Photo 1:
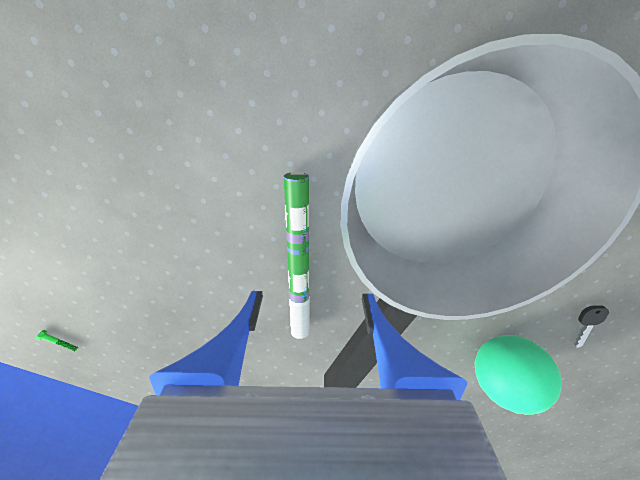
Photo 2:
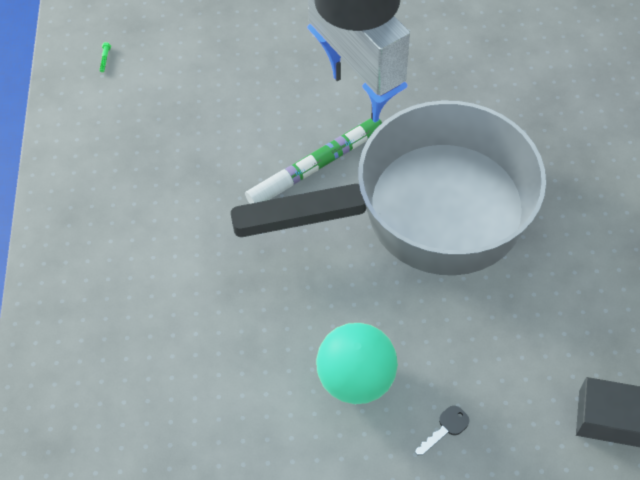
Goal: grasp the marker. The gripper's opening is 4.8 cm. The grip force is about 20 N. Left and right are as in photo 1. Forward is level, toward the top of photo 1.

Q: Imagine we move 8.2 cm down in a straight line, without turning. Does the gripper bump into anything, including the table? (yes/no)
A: yes
